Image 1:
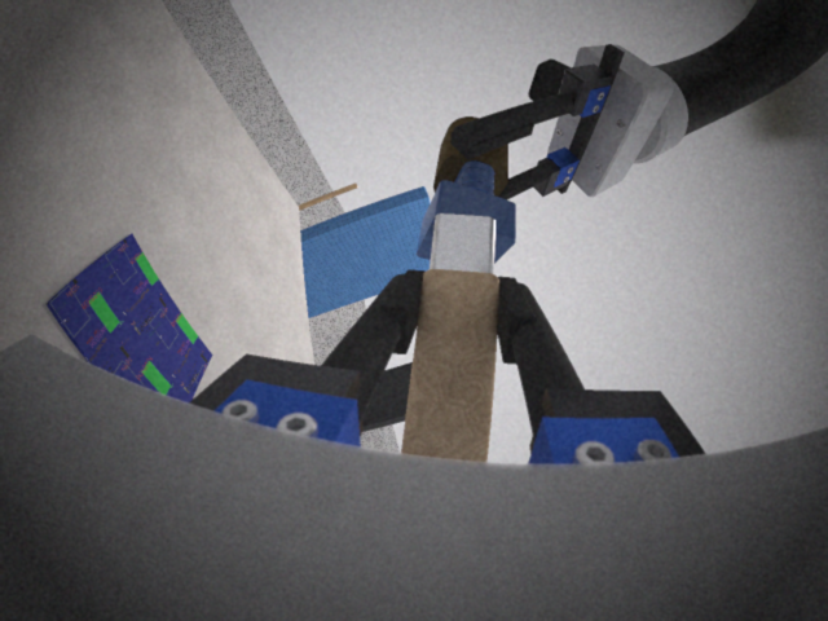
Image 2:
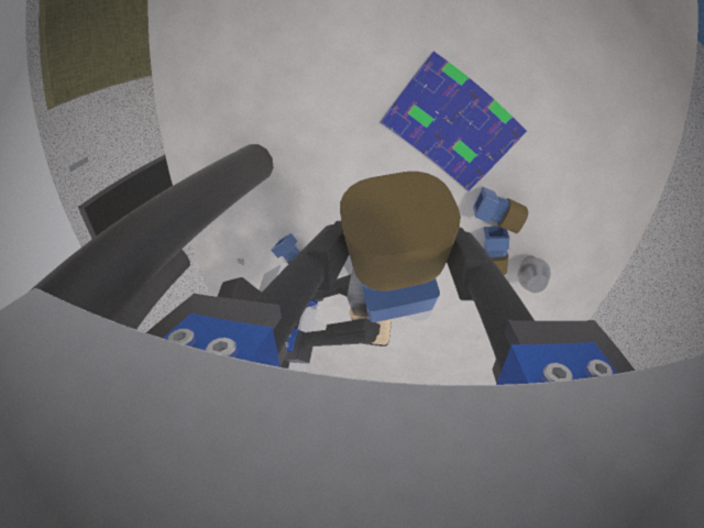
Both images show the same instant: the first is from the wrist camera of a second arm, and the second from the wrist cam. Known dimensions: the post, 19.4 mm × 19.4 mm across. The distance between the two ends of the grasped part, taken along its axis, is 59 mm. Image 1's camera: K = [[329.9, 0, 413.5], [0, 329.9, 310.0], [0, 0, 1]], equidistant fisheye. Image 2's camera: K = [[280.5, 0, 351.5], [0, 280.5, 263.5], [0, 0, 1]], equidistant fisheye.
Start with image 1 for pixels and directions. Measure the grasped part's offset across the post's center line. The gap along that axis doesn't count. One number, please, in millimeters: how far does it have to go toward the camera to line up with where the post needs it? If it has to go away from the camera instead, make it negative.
+12.8 mm

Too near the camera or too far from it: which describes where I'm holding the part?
Too far from it.

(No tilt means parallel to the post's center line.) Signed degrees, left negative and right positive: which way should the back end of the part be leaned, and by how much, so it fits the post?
-2°
